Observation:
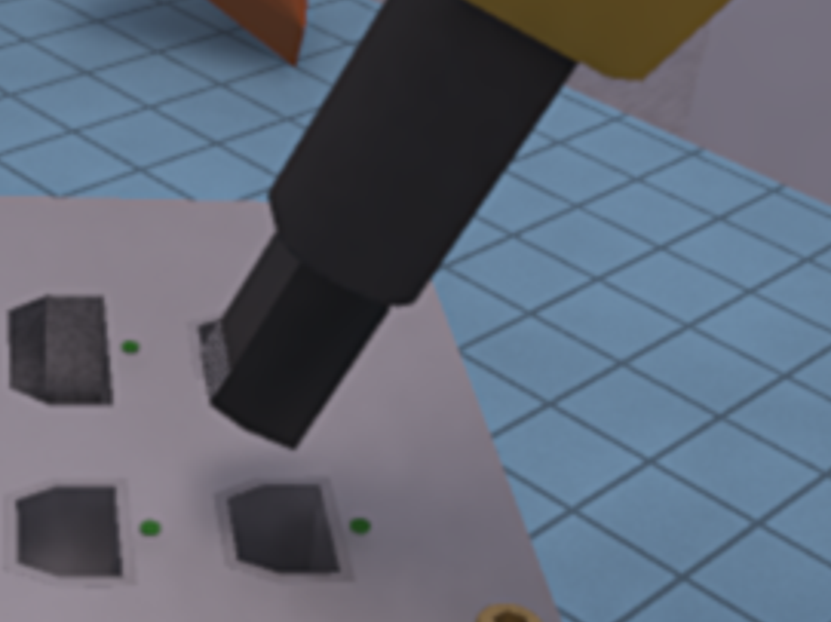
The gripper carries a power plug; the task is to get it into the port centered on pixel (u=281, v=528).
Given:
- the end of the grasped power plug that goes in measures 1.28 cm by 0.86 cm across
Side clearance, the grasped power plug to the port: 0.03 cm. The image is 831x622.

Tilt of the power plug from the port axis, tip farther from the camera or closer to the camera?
closer
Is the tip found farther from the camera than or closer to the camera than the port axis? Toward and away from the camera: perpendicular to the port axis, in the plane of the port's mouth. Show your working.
Tip at [244, 396], port at [281, 528]
Gap along the axis ≈ 10.1 mm
Pushed straight in, it lands at [236, 484]
Its miss has a component of 39.3 px farther from the camera
Scale that way ≈ 6.45 px/mm
Offset = 39.3 / 6.45 = 6.1 mm
=> farther
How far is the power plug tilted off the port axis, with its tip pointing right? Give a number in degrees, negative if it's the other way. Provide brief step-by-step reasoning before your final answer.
Tip at [244, 396]
30 mm back along its center line: [420, 125]
If it were straight, that would be at [272, 90]
The difference has a component of 152.4 px right
At about 12.12 px/mm, that's 152.4 / 12.12 = 12.6 mm
Its top leans asin(12.6 / 30) = 25° that way, so its tip points left
=> -25
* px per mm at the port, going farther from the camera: 6.6
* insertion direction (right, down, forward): [-0.10, 0.79, 0.60]
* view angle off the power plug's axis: 64°
